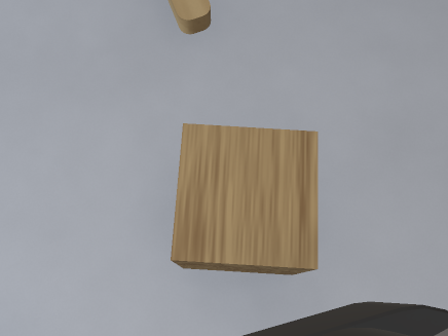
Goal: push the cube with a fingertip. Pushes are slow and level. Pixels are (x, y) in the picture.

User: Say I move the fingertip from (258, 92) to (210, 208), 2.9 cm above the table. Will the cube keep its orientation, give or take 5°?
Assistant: No.
